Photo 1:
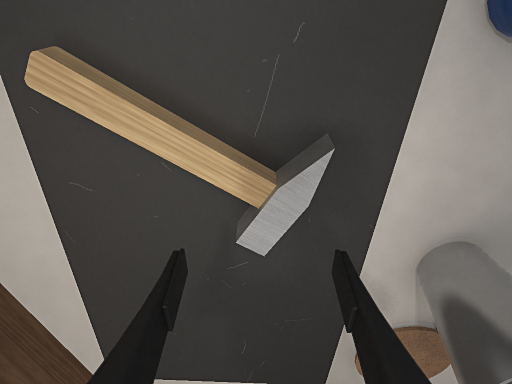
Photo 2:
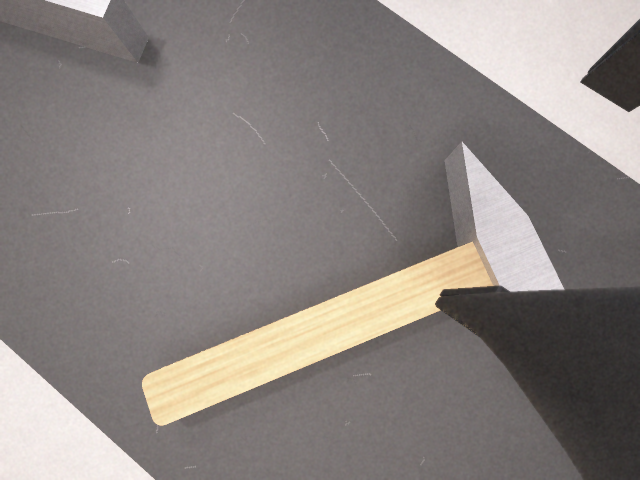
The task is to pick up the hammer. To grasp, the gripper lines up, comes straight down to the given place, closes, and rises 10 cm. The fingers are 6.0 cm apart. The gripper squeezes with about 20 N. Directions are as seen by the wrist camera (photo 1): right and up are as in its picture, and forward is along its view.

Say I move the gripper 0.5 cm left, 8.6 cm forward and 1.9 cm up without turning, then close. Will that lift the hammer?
No

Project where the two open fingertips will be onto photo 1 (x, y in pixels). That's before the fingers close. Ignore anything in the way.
(206, 205) and (294, 205)

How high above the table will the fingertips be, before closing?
1.6 cm

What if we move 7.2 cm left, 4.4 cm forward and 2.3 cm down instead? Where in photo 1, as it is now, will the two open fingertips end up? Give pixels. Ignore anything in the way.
(73, 283) and (181, 284)

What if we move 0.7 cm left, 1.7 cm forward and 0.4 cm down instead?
(179, 261) and (307, 261)

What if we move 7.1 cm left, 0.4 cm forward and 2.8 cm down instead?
(20, 323) and (161, 324)

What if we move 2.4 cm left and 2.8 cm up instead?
(127, 192) and (273, 193)
